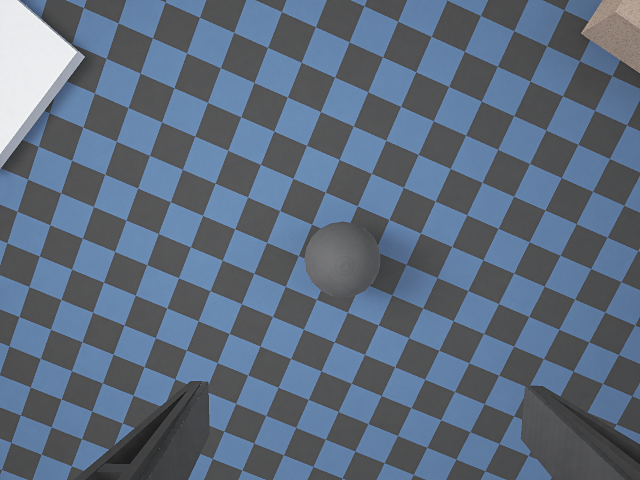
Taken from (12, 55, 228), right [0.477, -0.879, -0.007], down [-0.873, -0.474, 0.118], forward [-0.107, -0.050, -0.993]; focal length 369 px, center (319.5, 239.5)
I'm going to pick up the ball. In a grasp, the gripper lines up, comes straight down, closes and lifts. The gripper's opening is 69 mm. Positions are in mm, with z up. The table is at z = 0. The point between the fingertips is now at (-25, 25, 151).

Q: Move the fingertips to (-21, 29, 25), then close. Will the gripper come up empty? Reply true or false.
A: false

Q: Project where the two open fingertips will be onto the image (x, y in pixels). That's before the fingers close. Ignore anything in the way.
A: (273, 270) and (397, 271)

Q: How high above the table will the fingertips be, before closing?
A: 25 mm
